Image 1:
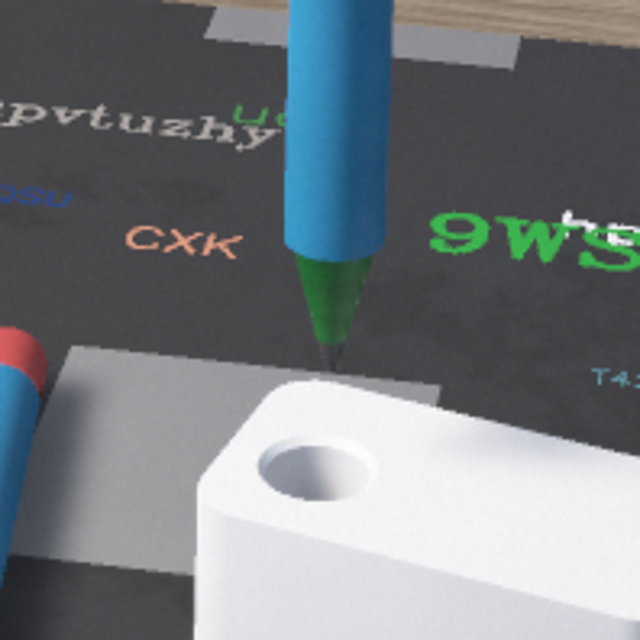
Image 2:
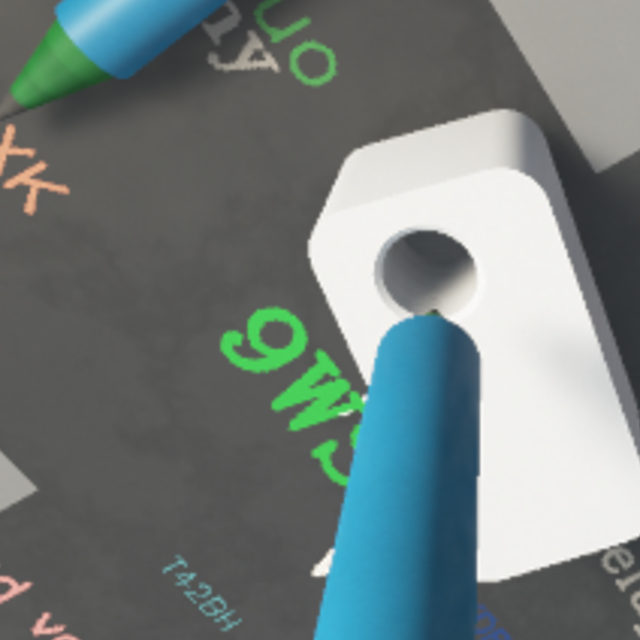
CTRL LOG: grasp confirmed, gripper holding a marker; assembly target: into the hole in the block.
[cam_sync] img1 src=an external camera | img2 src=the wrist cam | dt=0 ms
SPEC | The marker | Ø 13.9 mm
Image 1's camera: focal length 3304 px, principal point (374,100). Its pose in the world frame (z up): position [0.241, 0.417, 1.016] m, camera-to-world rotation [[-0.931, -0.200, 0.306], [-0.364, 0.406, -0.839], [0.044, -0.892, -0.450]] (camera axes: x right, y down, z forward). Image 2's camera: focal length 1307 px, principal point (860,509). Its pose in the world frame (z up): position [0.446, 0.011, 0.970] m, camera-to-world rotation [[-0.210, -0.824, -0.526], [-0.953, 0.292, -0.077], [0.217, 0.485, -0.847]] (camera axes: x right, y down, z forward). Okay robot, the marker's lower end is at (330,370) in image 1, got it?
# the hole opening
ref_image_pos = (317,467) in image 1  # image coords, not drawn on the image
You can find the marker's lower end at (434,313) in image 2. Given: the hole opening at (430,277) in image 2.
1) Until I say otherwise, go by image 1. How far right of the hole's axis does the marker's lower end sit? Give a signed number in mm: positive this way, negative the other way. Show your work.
Leading end at (330,370), hole at (317,467)
Gap along the axis ≈ 15.4 mm
Pushed straight in, it lands at (326,463)
Its miss has a component of 8.5 px right
Scale that way ≈ 7.09 px/mm
Offset = 8.5 / 7.09 = 1.2 mm
Answer: 1.2

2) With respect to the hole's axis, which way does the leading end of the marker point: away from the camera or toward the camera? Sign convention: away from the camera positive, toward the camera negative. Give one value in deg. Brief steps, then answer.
If it were straight, the marker would be seen about 59° from end-on
It's seen about 61° from end-on
Its rear end leans 61 - 59 = 2° away from the camera, so its leading end points toward the camera
Answer: -2

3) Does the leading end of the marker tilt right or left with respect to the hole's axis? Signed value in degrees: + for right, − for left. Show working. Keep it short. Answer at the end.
Leading end at (330,370)
50 mm back along its center line: (340,41)
If it were straight, that would be at (344,47)
The difference has a component of 4.7 px left
At about 7.54 px/mm, that's 4.7 / 7.54 = 0.6 mm
Its rear end leans asin(0.6 / 50) = 1° that way, so its leading end points right
Answer: 1
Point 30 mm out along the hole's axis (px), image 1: (325,283)
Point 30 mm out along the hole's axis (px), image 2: (416,349)
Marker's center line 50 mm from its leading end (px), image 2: (418,452)
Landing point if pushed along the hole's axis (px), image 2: (440,279)
